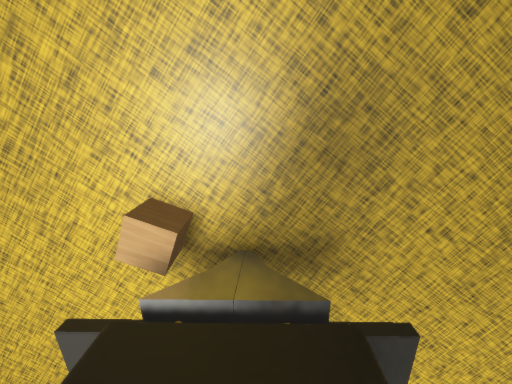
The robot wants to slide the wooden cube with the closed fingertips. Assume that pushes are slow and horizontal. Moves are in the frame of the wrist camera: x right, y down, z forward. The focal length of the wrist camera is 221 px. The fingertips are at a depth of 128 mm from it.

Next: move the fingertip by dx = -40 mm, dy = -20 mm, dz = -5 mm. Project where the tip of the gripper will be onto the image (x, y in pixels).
[173, 226]

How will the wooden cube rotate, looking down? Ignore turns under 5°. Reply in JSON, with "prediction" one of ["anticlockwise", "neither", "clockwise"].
{"prediction": "anticlockwise"}
